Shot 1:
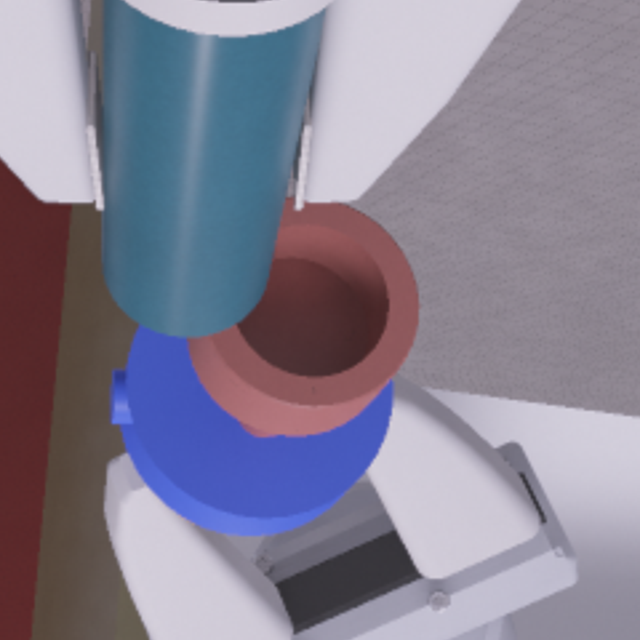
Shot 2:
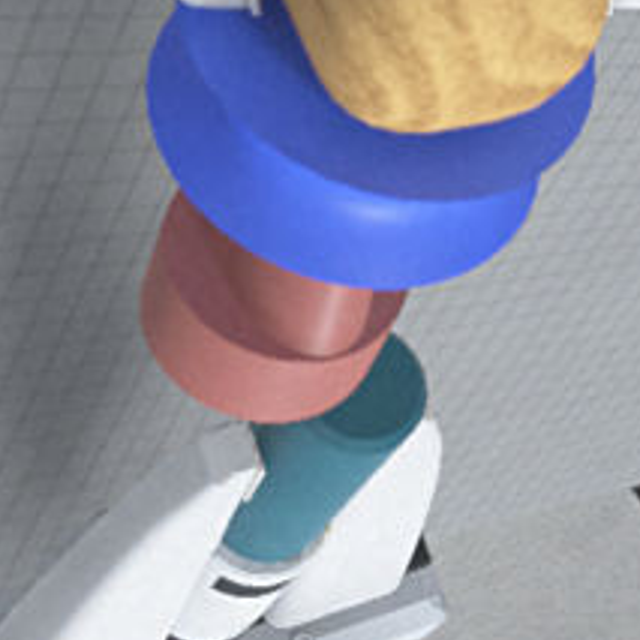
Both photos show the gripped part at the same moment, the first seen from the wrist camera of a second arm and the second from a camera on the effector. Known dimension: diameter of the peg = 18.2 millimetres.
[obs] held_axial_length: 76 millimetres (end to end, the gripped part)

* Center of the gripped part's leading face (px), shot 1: (310, 299)
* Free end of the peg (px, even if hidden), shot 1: (185, 267)
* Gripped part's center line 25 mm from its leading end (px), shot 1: (276, 358)
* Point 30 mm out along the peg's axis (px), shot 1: (173, 378)
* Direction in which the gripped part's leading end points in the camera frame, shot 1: [0.13, -0.24, -0.96]
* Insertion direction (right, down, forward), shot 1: [0.07, -0.37, -0.92]
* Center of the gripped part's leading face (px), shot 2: (259, 315)
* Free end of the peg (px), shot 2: (362, 382)
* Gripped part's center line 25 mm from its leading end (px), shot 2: (314, 193)
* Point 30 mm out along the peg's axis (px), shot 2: (434, 291)
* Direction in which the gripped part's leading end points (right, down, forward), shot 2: [-0.33, 0.54, 0.77]
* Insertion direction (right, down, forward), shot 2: [-0.33, 0.41, 0.85]
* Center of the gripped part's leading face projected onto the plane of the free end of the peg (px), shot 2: (226, 371)
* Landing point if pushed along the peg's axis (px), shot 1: (331, 224)
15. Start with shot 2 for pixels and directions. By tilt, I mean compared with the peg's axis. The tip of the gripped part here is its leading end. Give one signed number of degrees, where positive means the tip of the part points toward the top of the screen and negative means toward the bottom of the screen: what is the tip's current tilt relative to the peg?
-8.5
